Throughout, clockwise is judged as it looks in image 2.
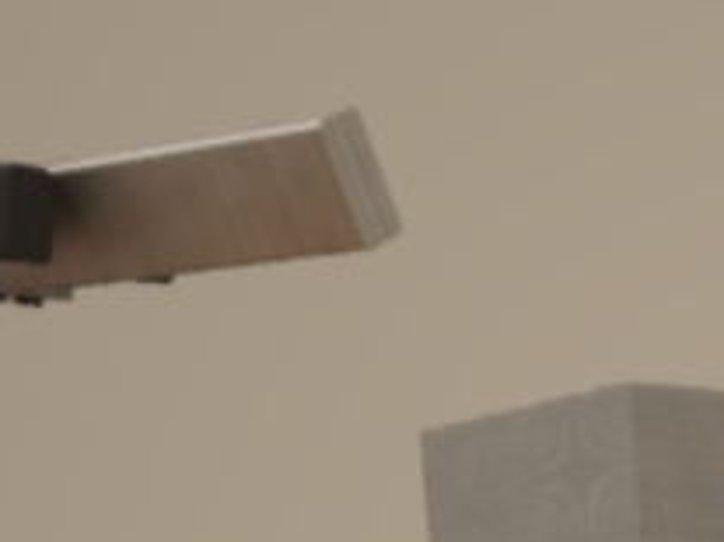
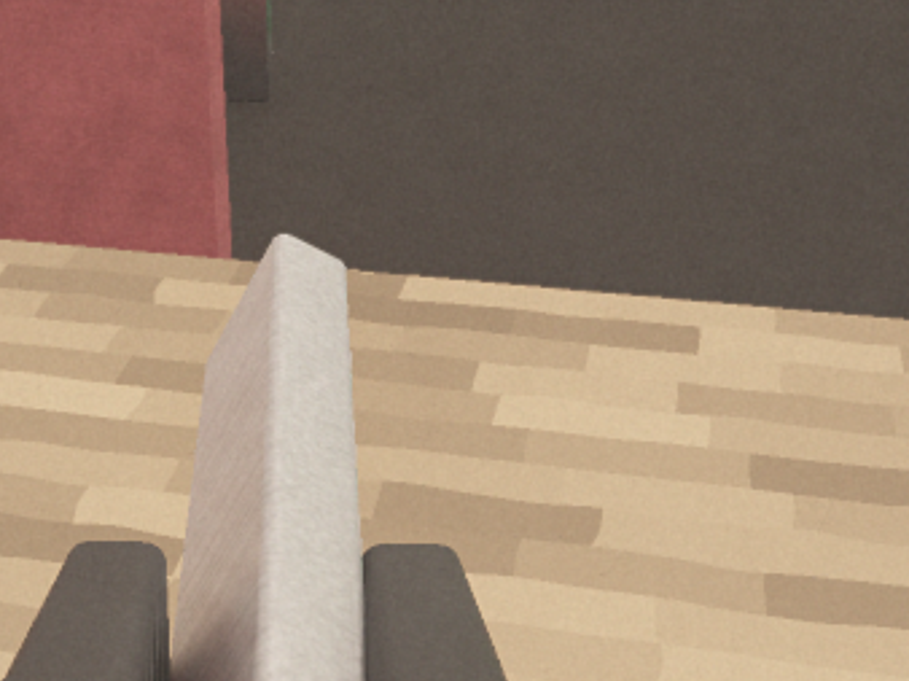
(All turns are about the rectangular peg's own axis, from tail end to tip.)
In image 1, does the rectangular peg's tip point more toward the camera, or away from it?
Toward
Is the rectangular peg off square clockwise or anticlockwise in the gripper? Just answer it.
Clockwise
